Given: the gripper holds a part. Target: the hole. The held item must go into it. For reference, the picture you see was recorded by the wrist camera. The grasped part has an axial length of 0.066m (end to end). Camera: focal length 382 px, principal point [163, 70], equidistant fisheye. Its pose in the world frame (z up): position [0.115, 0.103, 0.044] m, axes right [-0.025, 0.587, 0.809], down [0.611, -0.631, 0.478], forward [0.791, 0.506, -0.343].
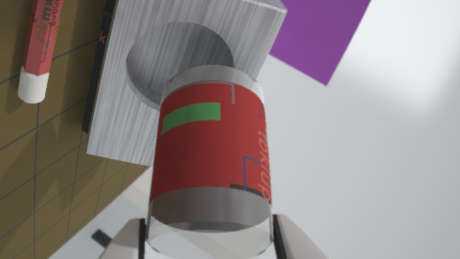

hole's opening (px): [179, 71]
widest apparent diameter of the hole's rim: 109 px
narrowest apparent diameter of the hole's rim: 92 px
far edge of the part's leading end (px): [215, 123]
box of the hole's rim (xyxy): [125, 22, 233, 113]
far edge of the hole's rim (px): [186, 113]
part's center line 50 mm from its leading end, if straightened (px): [227, 187]
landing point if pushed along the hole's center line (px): [210, 85]
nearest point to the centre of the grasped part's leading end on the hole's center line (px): [180, 82]
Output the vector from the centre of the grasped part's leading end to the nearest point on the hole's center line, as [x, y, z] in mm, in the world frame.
[-6.8, -6.2, -12.9]
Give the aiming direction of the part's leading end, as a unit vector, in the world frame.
[0.09, 0.86, -0.51]
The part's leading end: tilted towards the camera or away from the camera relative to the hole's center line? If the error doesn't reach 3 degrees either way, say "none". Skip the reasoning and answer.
towards
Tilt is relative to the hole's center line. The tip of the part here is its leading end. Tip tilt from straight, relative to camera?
14° toward the camera.
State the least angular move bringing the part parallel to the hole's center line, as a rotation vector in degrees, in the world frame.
[-5, -7, -13]
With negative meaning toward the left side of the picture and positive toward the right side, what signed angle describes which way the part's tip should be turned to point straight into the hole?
-7°
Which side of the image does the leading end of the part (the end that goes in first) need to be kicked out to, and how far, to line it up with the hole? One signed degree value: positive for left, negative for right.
7°
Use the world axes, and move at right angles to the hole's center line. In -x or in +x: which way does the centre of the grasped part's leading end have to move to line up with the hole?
-x
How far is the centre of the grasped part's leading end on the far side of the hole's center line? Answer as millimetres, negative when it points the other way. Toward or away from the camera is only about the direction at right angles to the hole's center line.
10
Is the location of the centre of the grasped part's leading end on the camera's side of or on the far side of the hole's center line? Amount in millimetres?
far side, 10 mm
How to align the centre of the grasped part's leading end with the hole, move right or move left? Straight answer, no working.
left
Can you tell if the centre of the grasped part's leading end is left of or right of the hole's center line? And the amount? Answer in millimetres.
right, 13 mm
